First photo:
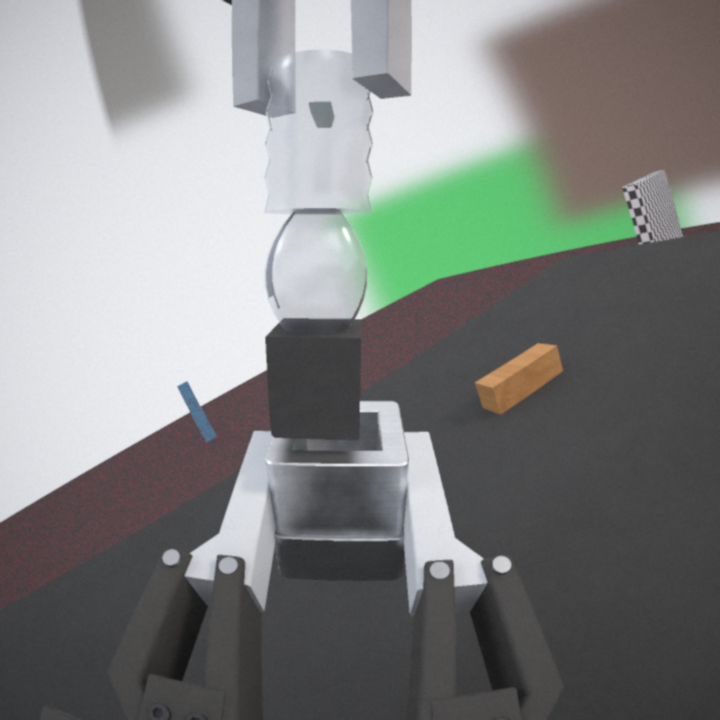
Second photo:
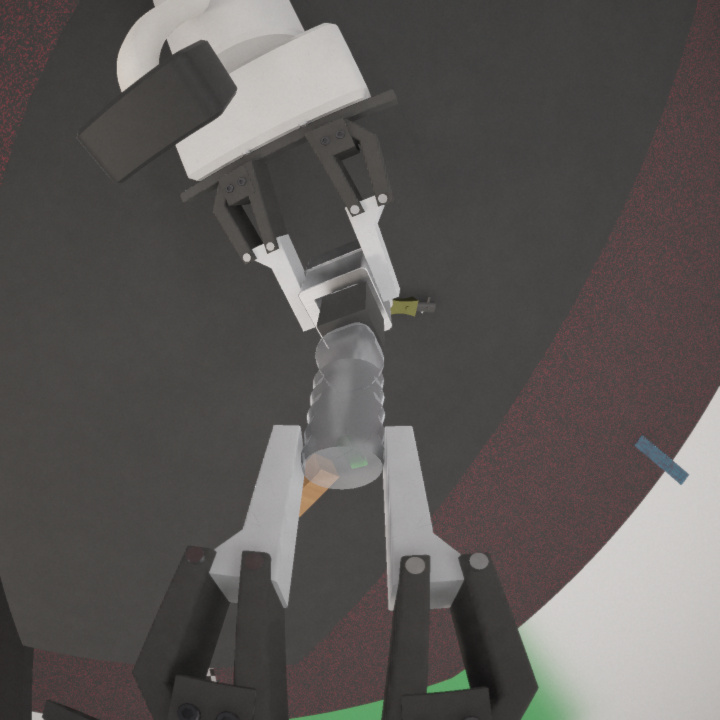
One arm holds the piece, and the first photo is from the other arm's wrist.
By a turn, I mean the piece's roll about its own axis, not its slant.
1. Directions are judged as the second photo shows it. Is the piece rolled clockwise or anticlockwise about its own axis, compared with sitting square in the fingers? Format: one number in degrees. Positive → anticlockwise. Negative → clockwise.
23
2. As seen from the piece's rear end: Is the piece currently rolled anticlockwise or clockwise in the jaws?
Anticlockwise
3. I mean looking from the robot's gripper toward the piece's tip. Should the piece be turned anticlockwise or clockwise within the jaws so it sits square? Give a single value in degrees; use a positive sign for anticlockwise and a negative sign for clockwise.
-23
